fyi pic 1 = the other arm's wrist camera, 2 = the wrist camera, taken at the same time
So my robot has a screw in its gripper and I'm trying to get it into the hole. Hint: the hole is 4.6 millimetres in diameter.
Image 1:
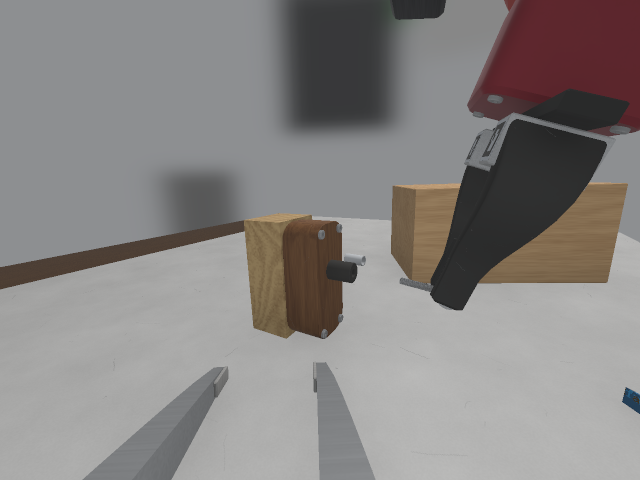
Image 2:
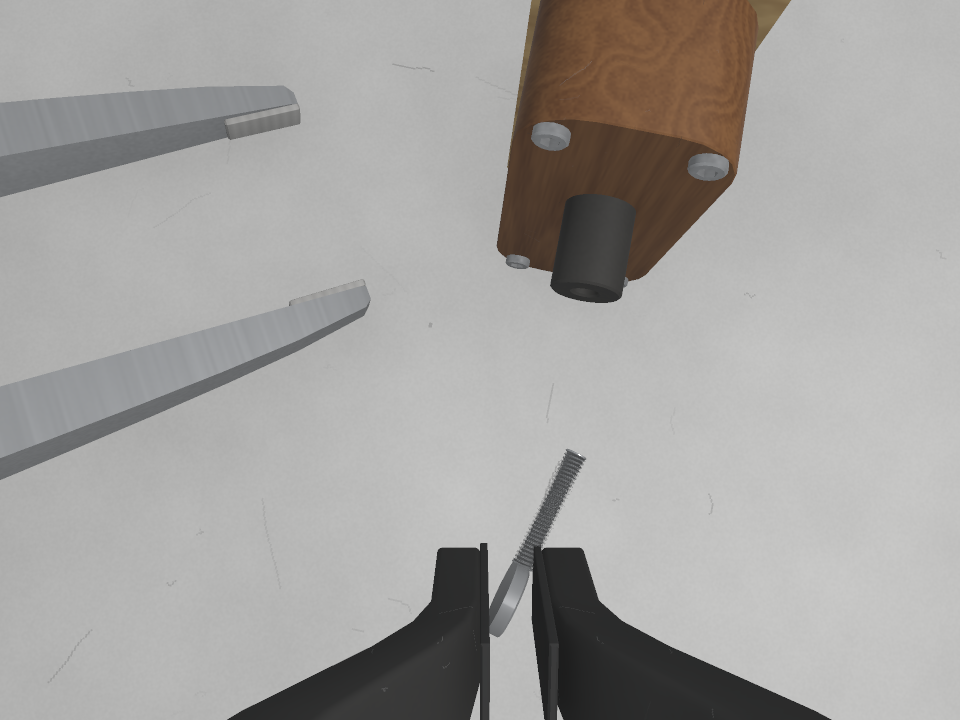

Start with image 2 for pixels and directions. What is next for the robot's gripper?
Tilt the screw's back end 15.7° right and 2.4° away from the camera, pivoting on its tip. Move the screw 3.3 mm left and 1.9 mm toward the camera. Then slide it straight in.
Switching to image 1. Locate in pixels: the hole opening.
(353, 273)
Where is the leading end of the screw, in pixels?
(401, 280)
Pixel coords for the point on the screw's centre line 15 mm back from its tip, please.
(426, 287)
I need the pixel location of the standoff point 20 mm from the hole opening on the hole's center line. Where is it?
(385, 278)
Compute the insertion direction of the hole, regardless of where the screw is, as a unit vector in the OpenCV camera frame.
[-0.86, -0.09, 0.51]
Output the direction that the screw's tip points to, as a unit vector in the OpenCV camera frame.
[-0.69, -0.14, 0.72]
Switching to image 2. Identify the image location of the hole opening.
(585, 292)
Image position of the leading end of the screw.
(576, 453)
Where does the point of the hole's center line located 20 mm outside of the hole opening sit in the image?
(565, 404)
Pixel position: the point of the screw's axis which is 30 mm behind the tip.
(498, 615)
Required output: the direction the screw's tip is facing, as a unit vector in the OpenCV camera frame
[0.45, -0.88, 0.15]
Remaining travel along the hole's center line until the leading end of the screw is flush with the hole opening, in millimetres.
27.8 mm
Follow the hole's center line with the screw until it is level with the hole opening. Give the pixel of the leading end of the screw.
(603, 298)
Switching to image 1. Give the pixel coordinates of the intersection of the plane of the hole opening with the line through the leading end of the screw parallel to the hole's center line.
(356, 273)
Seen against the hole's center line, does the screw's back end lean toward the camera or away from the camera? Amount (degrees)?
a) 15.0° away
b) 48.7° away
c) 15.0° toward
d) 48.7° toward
c
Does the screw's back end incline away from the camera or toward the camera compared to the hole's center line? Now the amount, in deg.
toward, 15.0°
